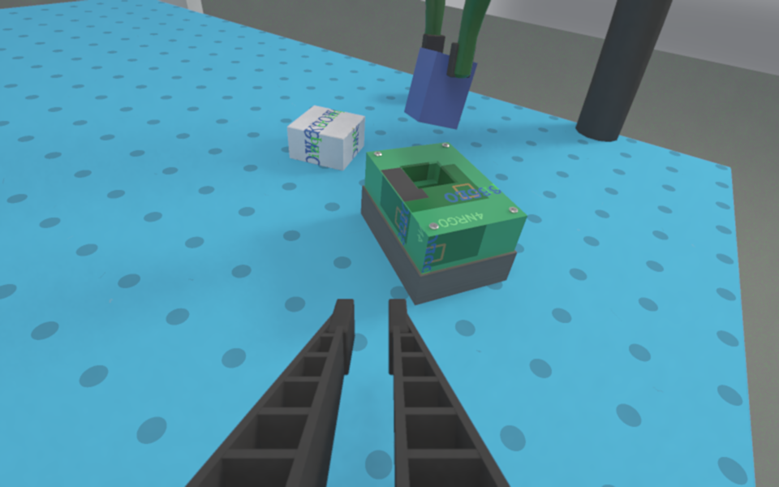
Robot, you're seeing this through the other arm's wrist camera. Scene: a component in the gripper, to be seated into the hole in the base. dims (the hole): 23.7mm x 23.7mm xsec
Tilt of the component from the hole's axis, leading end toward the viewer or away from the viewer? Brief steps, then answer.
If it were straight, the component would be seen about 67° from end-on
It's seen about 82° from end-on
Its back end leans 82 - 67 = 15° away from the viewer, so its leading end points toward the viewer
Answer: toward
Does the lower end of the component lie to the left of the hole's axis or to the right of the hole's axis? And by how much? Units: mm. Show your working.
Leading end at [429, 120], hole at [428, 174]
Gap along the axis ≈ 30.3 mm
Pushed straight in, it lands at [422, 170]
Its miss has a component of 6.9 px to the left
Scale that way ≈ 1.71 px/mm
Offset = 6.9 / 1.71 = 4.0 mm
Answer: 4.0 mm left
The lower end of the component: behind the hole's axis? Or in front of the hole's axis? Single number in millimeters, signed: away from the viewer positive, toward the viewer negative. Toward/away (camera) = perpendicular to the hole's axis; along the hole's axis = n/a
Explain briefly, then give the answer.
Leading end at [429, 120], hole at [428, 174]
Gap along the axis ≈ 30.3 mm
Pushed straight in, it lands at [422, 170]
Its miss has a component of 3.1 px away from the viewer
Scale that way ≈ 0.86 px/mm
Offset = 3.1 / 0.86 = 3.6 mm
Answer: 3.6
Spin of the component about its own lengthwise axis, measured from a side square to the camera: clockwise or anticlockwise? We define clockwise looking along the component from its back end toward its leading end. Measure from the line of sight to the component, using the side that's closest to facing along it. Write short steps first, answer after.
Across its leading end, its midline runs from [410, 116] to [448, 124]
Square to the camera, that would run from [409, 115] to [450, 126]
So it's rolled about 25° anticlockwise
Answer: anticlockwise
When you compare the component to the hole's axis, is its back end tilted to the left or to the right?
right
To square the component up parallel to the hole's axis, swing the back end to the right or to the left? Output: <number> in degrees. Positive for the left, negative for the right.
7
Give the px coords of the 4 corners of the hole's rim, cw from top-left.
[401, 166], [436, 161], [456, 181], [419, 187]
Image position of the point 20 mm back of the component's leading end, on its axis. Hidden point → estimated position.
[440, 82]
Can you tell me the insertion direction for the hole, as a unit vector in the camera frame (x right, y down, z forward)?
[-0.08, 0.76, 0.65]
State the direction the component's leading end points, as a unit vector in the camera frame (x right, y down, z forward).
[-0.24, 0.87, 0.44]
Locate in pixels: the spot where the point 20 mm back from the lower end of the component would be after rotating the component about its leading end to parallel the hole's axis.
[435, 83]
